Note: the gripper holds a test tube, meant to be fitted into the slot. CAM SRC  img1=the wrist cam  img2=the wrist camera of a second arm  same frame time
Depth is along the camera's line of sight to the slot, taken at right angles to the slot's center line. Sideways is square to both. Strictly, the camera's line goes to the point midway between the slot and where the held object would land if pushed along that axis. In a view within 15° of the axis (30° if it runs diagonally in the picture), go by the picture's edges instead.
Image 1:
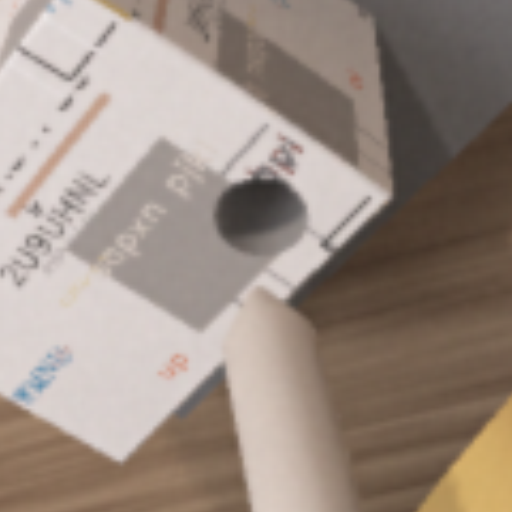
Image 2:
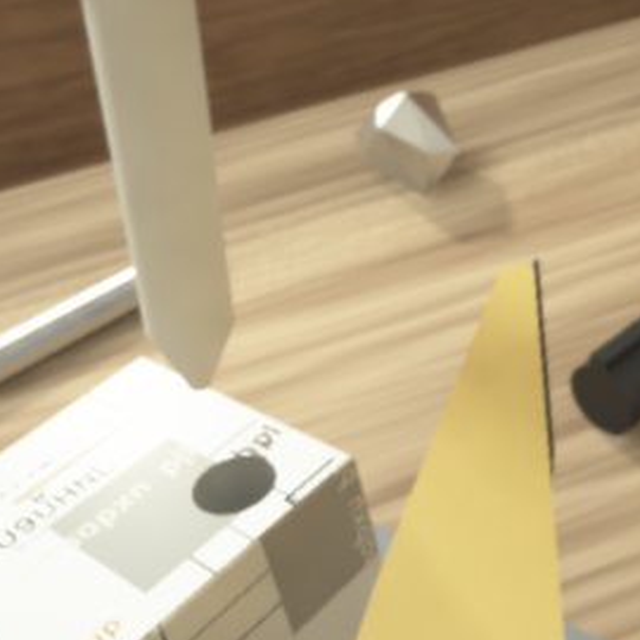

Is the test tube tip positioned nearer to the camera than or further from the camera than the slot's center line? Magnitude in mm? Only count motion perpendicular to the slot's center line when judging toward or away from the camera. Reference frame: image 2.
0.1 mm further

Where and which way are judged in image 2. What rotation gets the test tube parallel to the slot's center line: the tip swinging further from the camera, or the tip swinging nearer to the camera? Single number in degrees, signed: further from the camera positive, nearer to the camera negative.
-4

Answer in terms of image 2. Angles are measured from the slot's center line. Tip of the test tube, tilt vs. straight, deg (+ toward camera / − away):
-4°

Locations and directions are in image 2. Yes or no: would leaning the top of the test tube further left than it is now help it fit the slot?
yes

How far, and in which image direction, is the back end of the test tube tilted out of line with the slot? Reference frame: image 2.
8° to the right
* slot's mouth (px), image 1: (261, 217)
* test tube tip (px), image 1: (258, 295)
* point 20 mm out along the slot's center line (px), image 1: (258, 299)
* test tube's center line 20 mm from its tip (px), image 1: (281, 393)
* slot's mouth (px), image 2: (234, 484)
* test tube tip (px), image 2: (199, 384)
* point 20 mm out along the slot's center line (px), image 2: (198, 382)
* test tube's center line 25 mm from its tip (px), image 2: (176, 234)
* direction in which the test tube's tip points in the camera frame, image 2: [-0.02, 0.79, 0.62]
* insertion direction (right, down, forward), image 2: [0.13, 0.79, 0.60]
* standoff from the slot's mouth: 19.4 mm
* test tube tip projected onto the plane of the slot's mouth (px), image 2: (234, 483)
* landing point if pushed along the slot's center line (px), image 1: (261, 216)
